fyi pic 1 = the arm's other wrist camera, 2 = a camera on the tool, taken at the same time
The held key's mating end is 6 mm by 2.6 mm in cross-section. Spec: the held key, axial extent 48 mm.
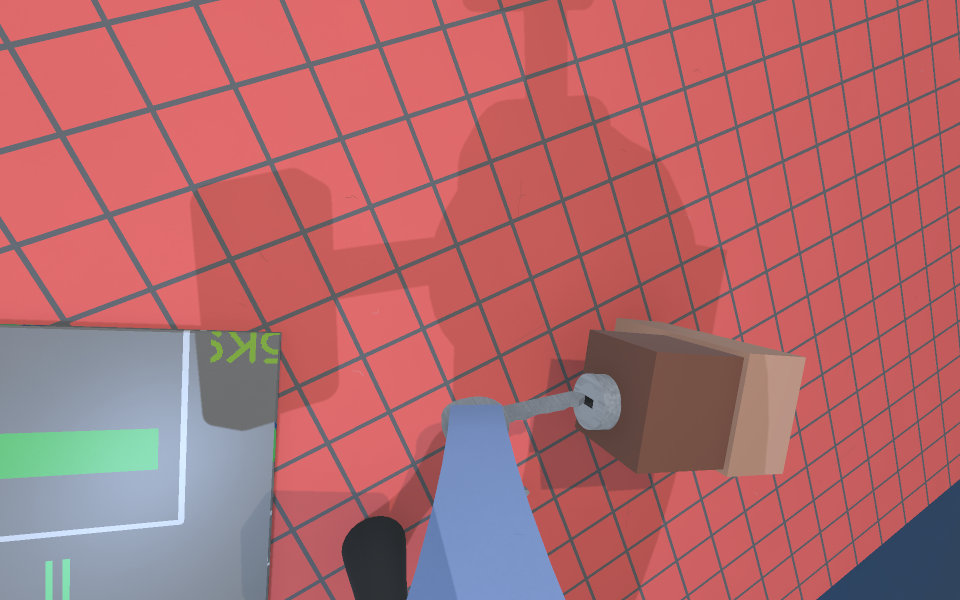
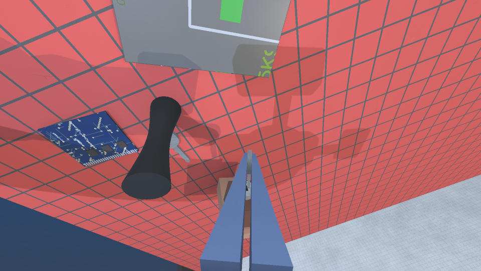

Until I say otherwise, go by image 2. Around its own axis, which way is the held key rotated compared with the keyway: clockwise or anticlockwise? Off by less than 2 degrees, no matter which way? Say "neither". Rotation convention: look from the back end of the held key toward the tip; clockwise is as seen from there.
Clockwise

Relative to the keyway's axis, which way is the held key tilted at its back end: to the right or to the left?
Left

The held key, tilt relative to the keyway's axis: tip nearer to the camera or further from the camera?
Further

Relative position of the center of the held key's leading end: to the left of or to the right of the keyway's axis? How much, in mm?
2.0 mm right

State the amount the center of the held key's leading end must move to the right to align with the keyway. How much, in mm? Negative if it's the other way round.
-2.0

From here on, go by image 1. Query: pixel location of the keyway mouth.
(587, 401)

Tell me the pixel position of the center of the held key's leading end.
(583, 397)

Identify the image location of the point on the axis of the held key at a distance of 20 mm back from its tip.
(528, 410)

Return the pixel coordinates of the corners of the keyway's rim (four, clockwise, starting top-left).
(583, 393), (593, 400), (592, 409), (581, 402)

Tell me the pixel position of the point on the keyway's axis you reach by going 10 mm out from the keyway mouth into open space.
(561, 400)

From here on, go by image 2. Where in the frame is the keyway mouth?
(246, 188)

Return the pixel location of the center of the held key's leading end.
(248, 187)

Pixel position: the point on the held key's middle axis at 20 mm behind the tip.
(248, 175)

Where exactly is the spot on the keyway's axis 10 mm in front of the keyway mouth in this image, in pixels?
(248, 182)

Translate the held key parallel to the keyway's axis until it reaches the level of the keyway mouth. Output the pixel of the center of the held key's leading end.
(247, 189)

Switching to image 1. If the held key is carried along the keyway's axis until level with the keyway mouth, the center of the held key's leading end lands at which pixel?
(590, 397)
